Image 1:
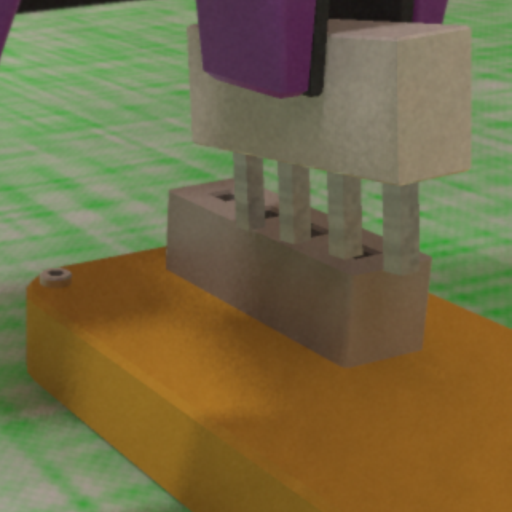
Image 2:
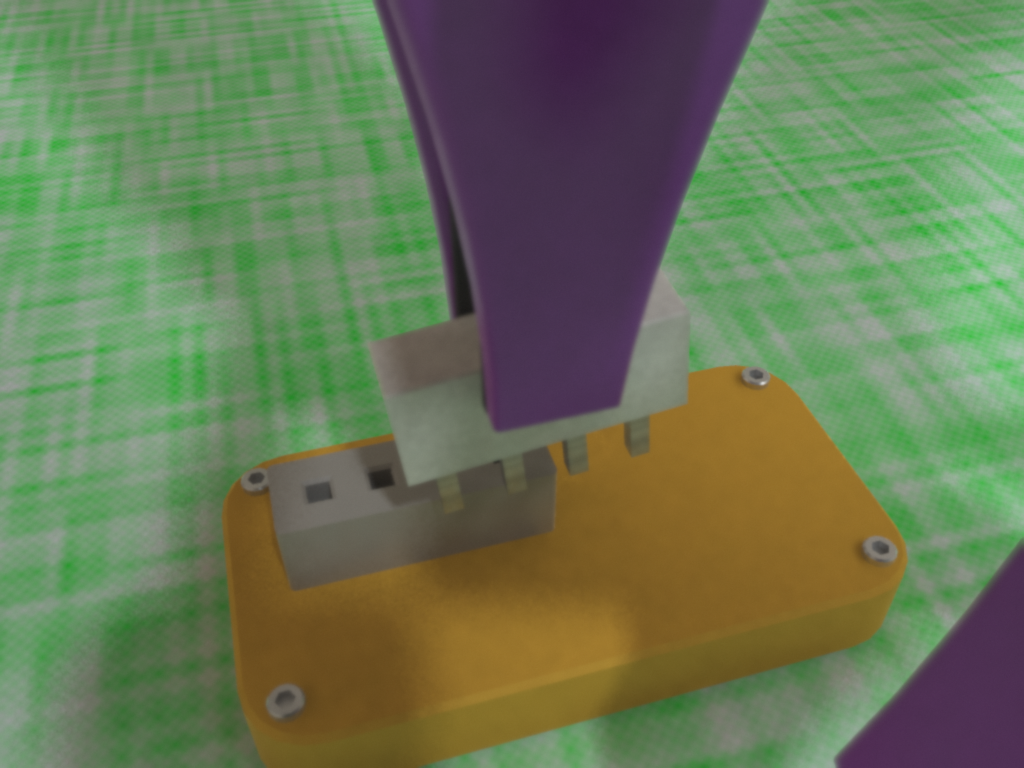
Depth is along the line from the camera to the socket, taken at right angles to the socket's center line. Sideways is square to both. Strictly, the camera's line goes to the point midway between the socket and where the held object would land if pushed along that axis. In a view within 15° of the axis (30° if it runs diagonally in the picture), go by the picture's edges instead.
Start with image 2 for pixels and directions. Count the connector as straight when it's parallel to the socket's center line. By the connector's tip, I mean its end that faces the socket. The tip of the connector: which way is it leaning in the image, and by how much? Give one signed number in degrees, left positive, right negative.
-5.9°

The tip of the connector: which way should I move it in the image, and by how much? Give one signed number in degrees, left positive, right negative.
5.9°

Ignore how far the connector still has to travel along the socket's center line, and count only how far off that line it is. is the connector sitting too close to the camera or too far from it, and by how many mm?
too close to the camera, 4.7 mm

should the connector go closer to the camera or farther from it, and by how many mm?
farther from the camera, 4.7 mm

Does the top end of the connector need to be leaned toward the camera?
No

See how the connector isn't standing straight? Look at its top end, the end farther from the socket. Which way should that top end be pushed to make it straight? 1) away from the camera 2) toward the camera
1

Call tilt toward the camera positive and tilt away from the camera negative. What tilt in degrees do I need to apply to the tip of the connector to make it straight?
+2.8°

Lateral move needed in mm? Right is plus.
-16.8 mm

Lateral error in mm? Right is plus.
16.8 mm

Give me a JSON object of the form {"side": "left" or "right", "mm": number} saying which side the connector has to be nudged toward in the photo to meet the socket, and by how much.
{"side": "left", "mm": 16.8}
